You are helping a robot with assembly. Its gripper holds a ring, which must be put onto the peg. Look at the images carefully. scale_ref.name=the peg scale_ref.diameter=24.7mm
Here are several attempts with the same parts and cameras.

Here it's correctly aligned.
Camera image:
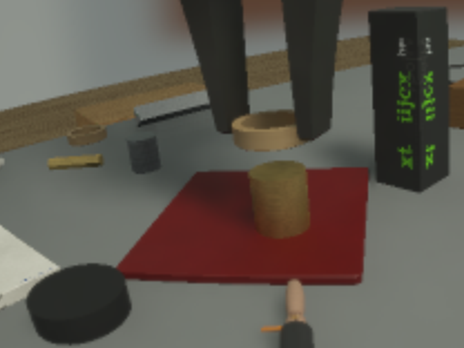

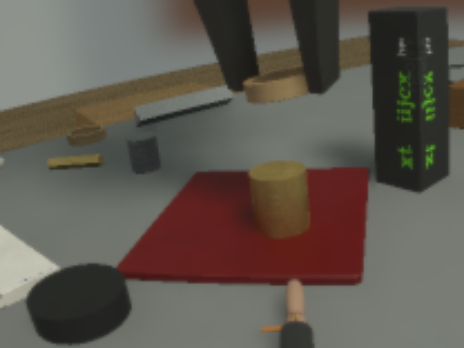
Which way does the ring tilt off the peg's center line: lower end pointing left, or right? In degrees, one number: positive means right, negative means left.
8
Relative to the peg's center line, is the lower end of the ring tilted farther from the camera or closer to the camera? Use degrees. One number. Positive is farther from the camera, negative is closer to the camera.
-2
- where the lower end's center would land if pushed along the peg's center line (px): [291, 160]
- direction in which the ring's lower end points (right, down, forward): [0.21, 0.93, 0.29]
